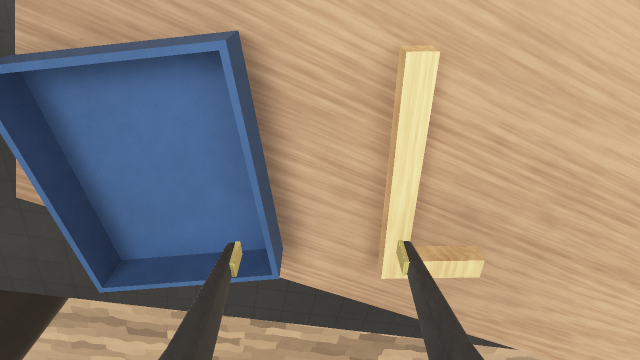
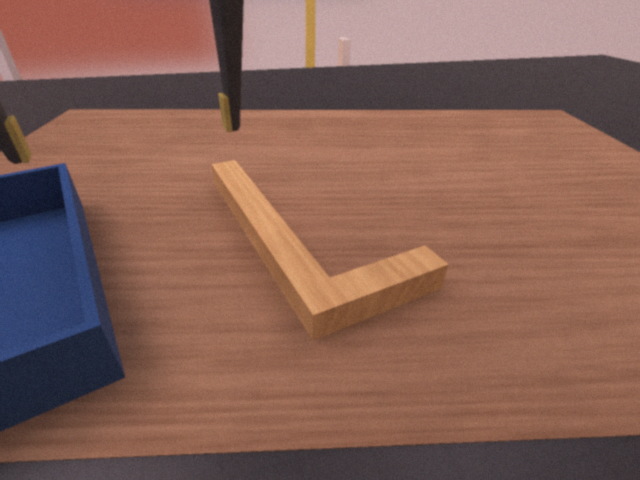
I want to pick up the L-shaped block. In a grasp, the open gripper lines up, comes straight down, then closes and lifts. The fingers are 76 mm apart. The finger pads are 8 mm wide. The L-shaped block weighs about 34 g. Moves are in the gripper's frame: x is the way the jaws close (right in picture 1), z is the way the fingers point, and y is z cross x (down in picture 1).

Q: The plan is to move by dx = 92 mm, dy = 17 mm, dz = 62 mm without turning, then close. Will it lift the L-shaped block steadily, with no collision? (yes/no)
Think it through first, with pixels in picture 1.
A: Open fingertips: (399, 202) and (512, 201)
Their height above the table: 5 mm
Way in: a finger hits the L-shaped block at (402, 206).
Answer: no

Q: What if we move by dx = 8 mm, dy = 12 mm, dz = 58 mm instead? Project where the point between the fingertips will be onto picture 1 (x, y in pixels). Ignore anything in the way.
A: (330, 200)

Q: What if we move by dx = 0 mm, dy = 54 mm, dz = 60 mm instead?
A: (319, 246)

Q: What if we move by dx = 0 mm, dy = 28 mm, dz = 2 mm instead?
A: (319, 283)

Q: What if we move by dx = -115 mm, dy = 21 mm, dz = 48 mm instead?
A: (139, 222)

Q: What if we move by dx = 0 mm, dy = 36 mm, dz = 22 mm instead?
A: (319, 266)

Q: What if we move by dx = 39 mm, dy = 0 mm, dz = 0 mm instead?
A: (399, 246)

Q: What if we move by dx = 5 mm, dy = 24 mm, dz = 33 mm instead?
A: (326, 239)

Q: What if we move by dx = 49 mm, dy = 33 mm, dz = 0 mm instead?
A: (411, 291)
